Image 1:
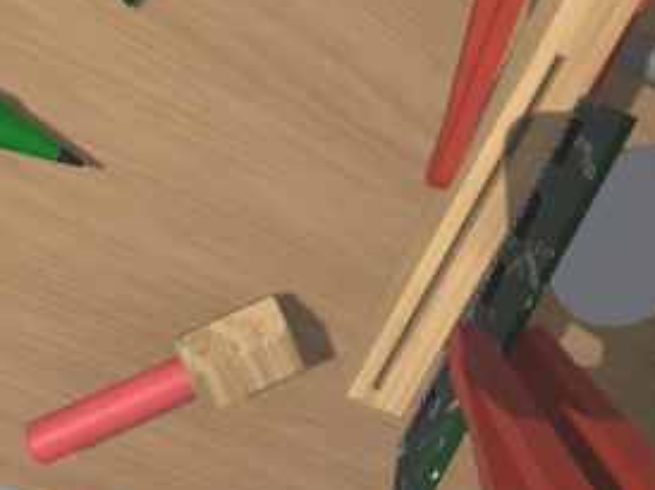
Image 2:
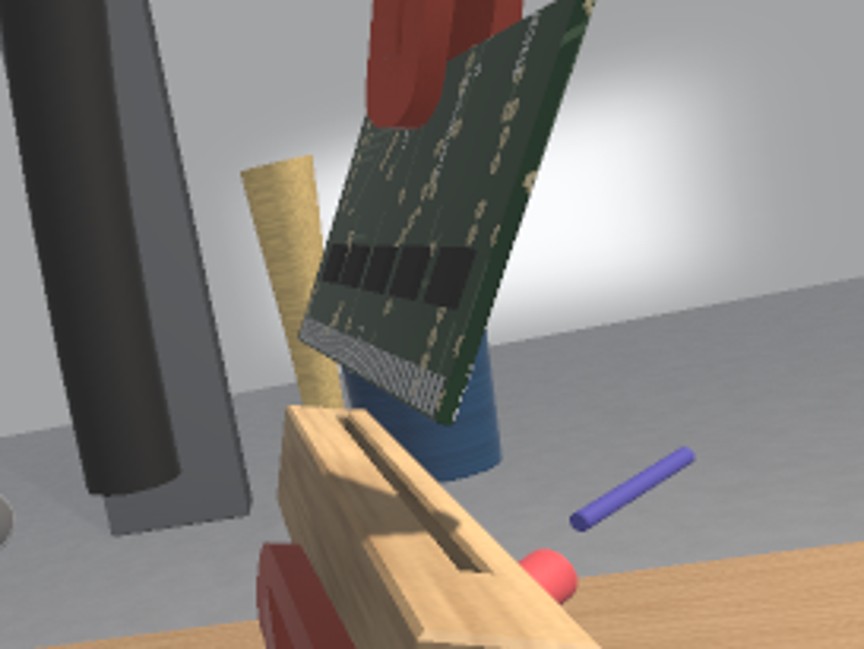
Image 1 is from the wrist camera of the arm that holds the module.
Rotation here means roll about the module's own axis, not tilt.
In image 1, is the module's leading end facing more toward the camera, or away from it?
away
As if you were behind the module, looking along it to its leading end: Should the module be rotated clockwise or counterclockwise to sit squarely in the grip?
counterclockwise
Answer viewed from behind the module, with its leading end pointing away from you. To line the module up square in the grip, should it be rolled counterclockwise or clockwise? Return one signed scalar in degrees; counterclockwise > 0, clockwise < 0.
21
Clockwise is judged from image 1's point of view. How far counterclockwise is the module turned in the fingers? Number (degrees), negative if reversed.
-21
